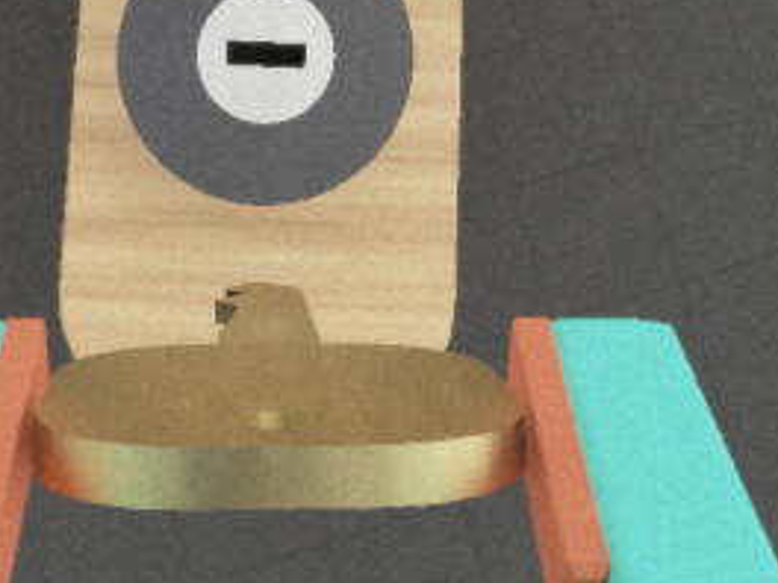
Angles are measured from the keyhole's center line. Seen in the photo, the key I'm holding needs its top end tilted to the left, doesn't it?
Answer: Yes
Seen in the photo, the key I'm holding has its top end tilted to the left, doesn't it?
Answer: No
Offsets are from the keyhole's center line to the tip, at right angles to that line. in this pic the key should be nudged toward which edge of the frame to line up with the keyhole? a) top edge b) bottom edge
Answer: a
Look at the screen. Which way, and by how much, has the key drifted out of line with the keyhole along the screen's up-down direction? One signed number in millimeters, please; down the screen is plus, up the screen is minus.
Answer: +21.4 mm
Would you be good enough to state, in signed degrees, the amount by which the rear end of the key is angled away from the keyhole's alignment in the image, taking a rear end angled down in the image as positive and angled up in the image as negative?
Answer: +5°
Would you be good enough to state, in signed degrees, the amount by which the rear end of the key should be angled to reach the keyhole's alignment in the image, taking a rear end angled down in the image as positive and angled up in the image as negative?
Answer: -5°
